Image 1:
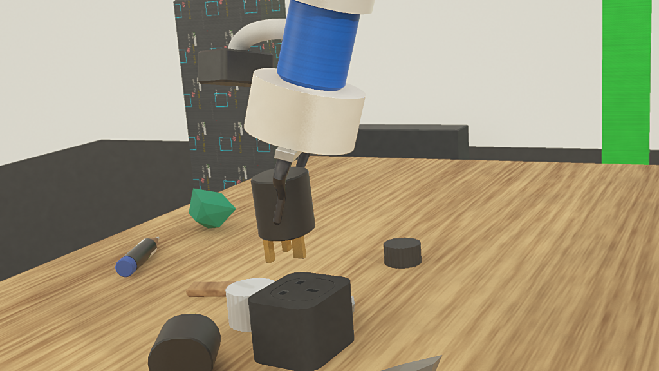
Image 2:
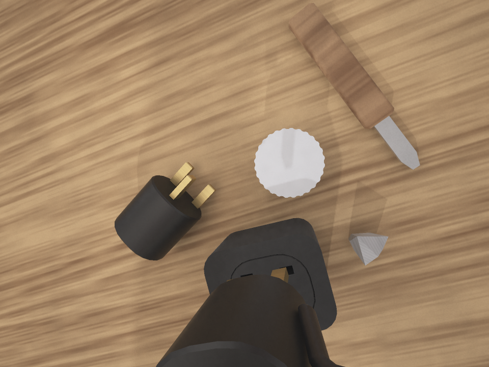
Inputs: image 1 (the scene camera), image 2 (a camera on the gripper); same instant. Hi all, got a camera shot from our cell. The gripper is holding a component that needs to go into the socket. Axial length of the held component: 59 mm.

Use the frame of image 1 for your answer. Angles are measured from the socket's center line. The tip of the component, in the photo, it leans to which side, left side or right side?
right
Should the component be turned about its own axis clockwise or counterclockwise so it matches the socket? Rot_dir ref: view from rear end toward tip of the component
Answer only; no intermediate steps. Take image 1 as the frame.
clockwise
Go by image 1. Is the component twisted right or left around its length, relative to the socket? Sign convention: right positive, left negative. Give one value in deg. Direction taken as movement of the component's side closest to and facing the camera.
2
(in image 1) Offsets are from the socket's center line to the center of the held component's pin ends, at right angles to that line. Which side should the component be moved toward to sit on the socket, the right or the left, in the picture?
right
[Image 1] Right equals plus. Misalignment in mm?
-7 mm
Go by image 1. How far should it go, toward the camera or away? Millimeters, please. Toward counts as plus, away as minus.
+5 mm
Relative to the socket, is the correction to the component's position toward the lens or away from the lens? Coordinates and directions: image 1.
Toward the lens
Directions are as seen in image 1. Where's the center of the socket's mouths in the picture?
(303, 288)
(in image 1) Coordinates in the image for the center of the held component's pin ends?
(290, 257)
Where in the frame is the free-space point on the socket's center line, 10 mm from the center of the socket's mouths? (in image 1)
(301, 275)
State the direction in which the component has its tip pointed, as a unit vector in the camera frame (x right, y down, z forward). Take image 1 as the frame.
[0.11, 0.96, 0.25]
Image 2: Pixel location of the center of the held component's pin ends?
(263, 297)
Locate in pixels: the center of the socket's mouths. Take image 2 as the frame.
(271, 292)
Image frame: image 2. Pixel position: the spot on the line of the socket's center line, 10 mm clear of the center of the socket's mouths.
(269, 301)
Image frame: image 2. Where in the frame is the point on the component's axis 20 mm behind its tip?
(255, 323)
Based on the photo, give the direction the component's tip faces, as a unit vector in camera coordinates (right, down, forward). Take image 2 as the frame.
[0.22, -0.05, 0.97]
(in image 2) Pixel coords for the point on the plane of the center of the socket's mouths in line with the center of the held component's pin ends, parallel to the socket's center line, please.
(267, 277)
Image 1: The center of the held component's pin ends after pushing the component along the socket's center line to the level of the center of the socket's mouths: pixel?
(293, 287)
